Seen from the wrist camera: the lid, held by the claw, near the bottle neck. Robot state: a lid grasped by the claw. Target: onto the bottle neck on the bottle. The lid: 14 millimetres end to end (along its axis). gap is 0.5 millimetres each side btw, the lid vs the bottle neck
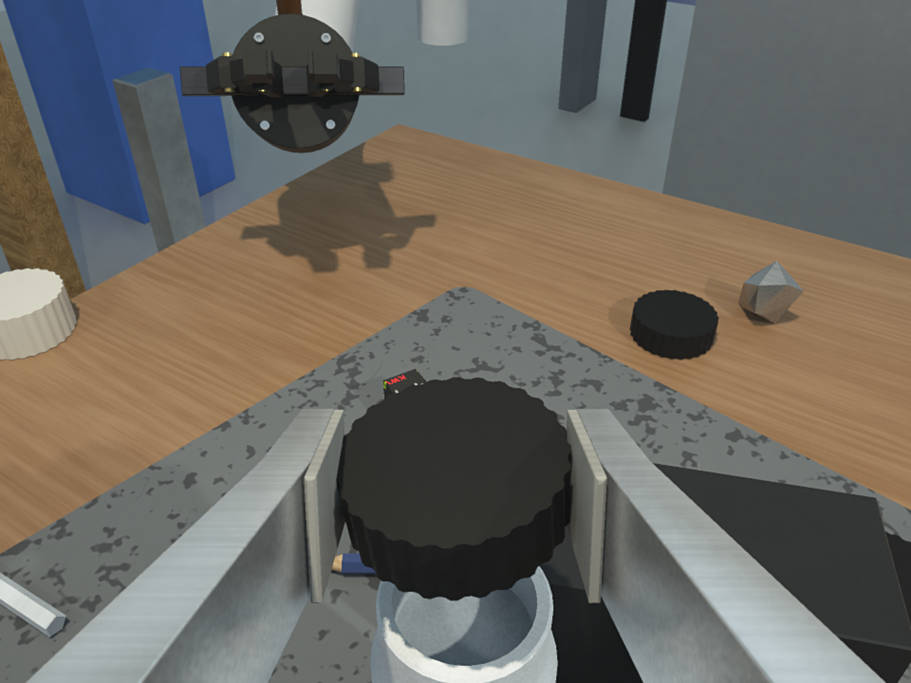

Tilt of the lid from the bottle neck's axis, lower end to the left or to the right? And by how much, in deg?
Right, 5.1°

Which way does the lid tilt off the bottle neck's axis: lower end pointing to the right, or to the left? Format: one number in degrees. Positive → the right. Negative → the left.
5.1

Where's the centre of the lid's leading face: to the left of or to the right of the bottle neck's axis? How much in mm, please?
Left, 1 mm

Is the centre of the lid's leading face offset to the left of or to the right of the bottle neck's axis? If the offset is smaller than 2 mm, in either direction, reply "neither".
neither

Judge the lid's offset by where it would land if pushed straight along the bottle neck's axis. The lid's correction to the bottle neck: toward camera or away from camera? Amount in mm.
Toward camera, 2 mm.

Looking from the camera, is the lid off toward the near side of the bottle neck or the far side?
Far side

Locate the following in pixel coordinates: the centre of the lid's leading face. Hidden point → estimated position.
(458, 504)

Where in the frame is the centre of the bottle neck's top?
(464, 597)

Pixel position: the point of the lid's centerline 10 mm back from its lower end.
(453, 468)

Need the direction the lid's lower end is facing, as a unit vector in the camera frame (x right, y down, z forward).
[0.09, 0.80, 0.59]

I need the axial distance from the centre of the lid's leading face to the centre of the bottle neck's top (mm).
28 mm

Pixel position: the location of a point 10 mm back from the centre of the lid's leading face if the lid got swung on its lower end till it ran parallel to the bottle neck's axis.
(458, 468)
